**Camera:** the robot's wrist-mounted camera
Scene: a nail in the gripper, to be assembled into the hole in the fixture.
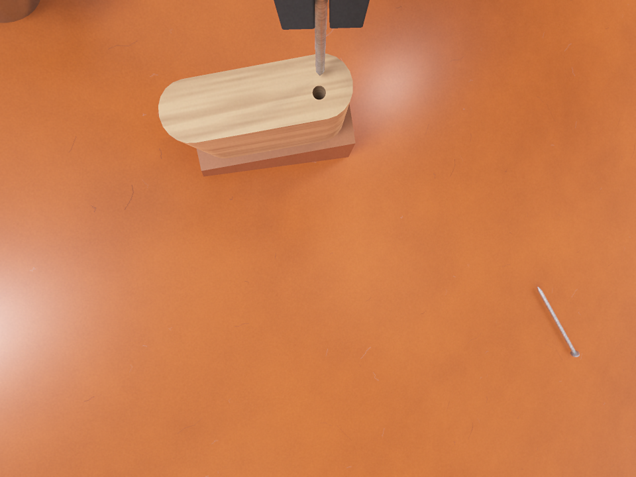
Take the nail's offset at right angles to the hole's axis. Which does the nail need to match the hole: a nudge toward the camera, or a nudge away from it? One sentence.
It needs a nudge toward the camera.
